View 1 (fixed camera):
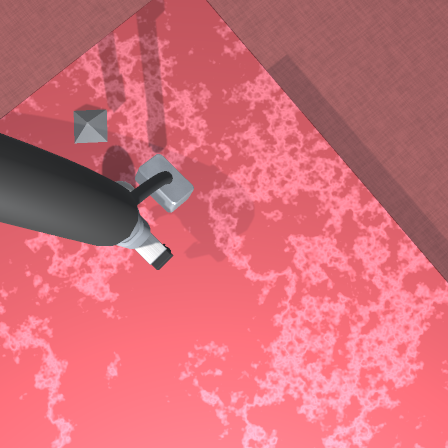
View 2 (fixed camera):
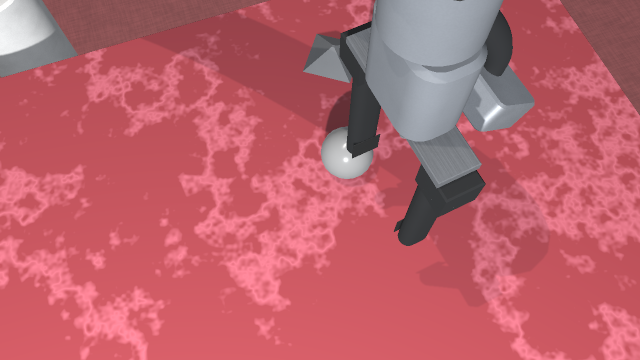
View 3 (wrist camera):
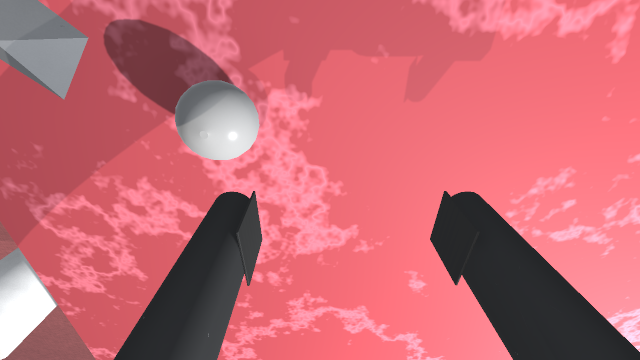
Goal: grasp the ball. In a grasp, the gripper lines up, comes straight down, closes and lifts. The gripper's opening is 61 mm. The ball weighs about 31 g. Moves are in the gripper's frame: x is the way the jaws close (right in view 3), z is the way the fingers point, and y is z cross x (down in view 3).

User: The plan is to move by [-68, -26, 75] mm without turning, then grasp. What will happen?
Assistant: It's held firmly, and lifts cleanly.

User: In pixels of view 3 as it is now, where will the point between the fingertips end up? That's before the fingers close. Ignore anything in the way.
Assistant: [213, 94]

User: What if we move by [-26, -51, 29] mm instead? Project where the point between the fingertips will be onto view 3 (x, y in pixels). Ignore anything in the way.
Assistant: [271, 46]

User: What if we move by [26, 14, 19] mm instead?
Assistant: [401, 214]

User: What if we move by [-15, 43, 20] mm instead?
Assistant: [308, 259]

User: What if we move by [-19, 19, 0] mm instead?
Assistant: [294, 256]

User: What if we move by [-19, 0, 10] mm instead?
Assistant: [294, 199]

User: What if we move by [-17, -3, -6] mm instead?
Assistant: [296, 221]

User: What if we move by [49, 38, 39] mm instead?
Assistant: [423, 226]
